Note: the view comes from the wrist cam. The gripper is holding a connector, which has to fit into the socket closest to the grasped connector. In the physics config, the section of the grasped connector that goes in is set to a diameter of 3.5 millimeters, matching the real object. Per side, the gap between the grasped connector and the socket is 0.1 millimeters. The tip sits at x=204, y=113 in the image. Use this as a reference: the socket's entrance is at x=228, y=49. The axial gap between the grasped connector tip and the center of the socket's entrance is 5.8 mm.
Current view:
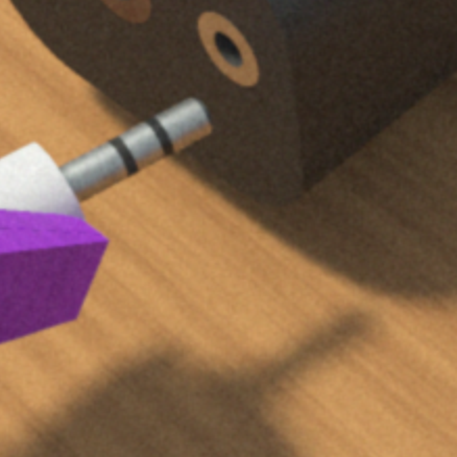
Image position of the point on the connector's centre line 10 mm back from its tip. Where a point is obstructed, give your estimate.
x=102, y=167
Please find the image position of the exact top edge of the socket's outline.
x=215, y=31
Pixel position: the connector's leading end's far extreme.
x=201, y=115
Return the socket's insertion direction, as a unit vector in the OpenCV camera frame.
[0.64, -0.58, 0.50]
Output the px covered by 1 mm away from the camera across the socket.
5.0
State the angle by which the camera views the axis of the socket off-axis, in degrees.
64°
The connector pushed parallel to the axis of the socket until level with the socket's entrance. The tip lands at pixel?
x=253, y=77
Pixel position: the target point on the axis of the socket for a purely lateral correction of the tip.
x=178, y=84
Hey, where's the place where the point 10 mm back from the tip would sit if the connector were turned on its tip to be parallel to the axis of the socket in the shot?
x=115, y=178
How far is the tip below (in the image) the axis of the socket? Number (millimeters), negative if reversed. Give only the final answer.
3
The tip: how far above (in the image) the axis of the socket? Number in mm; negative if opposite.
-3
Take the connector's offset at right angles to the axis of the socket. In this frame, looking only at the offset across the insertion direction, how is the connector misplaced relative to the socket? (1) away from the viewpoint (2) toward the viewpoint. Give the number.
2
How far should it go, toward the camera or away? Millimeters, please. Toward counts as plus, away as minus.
-1 mm
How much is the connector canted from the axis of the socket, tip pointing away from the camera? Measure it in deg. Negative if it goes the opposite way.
-7
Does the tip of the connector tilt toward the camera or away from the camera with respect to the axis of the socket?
Toward
